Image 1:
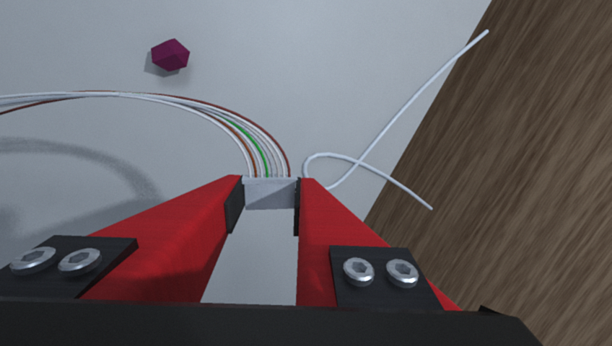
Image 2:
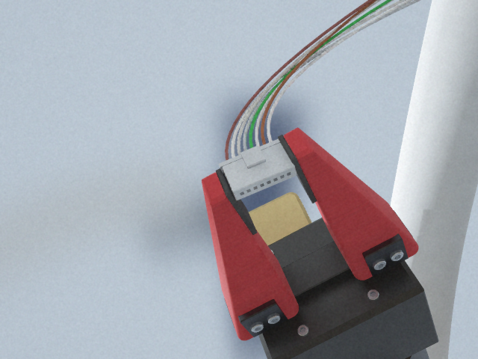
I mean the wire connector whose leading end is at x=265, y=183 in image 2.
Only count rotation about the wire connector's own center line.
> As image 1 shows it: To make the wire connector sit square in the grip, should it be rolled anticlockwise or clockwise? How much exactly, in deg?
Clockwise, 8°

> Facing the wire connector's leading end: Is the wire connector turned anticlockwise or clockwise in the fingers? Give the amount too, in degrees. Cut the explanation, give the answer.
Clockwise, 8°
